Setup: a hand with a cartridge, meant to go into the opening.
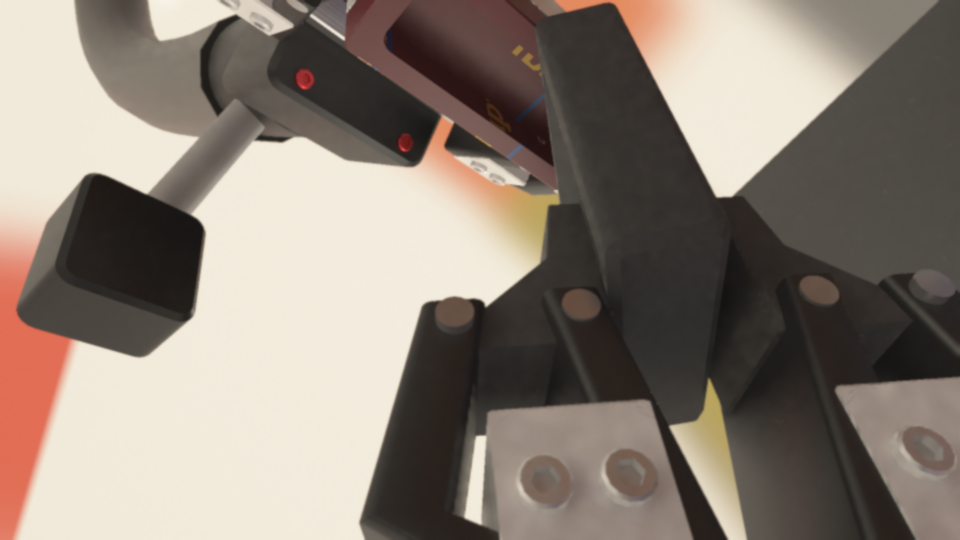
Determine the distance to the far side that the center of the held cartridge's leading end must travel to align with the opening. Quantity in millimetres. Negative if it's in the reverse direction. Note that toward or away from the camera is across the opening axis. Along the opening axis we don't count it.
-11
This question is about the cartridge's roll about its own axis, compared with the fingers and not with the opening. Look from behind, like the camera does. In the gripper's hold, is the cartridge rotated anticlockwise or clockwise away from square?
It's rotated anticlockwise by 13 degrees.
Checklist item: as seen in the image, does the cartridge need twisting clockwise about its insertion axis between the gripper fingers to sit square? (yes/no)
Yes
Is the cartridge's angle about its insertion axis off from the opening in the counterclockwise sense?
No.
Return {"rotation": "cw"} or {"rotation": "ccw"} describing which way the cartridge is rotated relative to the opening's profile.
{"rotation": "cw"}
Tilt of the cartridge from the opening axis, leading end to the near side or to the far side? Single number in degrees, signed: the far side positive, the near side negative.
3
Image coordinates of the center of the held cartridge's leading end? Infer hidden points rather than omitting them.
[584, 120]
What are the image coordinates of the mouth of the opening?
[506, 87]
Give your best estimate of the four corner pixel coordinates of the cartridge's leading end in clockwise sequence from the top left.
[541, 21], [607, 5], [616, 196], [566, 207]
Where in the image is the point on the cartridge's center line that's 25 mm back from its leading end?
[613, 202]
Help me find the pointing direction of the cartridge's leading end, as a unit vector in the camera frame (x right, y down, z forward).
[-0.09, -0.74, 0.66]
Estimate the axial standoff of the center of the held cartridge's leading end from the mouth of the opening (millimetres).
4
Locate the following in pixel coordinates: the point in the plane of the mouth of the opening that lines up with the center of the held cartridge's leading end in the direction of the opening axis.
[580, 109]
